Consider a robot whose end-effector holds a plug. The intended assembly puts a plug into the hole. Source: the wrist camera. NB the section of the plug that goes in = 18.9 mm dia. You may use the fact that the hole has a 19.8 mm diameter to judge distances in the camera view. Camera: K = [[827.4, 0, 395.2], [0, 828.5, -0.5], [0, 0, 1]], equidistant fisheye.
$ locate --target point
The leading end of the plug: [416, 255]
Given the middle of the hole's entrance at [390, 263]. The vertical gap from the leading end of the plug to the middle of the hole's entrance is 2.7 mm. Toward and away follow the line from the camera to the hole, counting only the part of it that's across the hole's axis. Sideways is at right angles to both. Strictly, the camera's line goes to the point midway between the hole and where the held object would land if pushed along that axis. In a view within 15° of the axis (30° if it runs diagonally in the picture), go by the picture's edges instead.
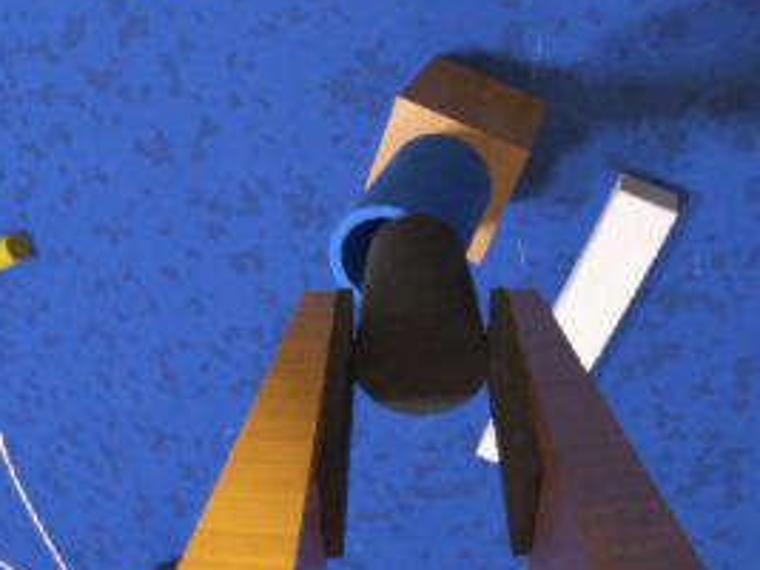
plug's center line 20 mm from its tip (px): [419, 318]
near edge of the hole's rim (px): [412, 225]
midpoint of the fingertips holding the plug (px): [420, 330]
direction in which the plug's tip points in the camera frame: [0.00, -0.22, 0.98]
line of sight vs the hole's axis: 36 deg
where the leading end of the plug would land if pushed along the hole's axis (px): [420, 248]
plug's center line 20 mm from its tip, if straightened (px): [381, 316]
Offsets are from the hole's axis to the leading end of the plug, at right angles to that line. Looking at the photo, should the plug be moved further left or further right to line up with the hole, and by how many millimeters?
Further left, 3 mm
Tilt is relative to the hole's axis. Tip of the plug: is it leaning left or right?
Left.
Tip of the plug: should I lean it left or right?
Right.
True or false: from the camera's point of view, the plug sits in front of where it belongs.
True
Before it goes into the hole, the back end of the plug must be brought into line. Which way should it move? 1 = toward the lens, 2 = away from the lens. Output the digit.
2
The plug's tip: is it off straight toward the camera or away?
Away, by 8°.
